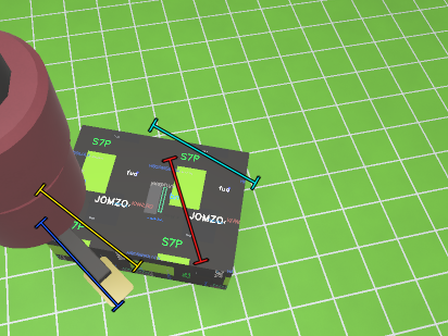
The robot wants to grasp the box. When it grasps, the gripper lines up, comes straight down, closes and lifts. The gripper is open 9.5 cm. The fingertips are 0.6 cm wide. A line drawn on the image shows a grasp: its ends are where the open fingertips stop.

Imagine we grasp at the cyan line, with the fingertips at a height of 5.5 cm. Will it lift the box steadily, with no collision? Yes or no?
No
